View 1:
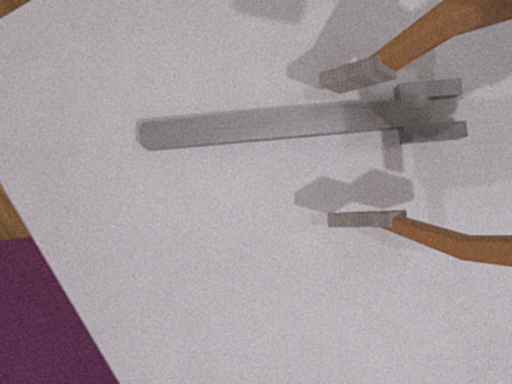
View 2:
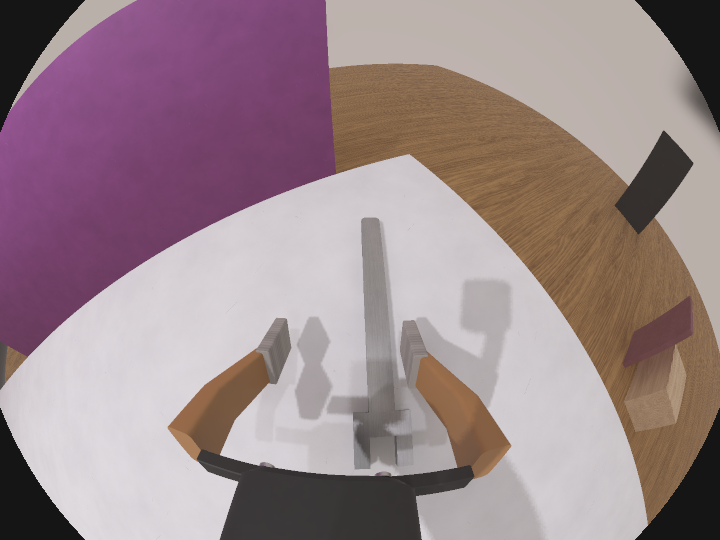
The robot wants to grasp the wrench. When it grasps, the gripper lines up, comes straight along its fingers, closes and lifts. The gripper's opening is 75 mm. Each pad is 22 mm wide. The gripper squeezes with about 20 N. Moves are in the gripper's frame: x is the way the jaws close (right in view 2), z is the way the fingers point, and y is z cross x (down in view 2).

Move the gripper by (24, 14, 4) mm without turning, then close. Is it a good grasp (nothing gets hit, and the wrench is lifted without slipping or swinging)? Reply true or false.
true

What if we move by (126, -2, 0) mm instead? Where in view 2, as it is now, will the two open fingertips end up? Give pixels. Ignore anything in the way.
(471, 330) and (546, 322)

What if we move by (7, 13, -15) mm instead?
(297, 363) and (413, 365)

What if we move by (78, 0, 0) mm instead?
(405, 336) and (501, 329)

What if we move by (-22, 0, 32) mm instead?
(274, 310) and (367, 313)

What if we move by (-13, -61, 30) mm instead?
(275, 235) and (381, 235)

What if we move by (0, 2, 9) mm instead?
(292, 330) and (399, 332)
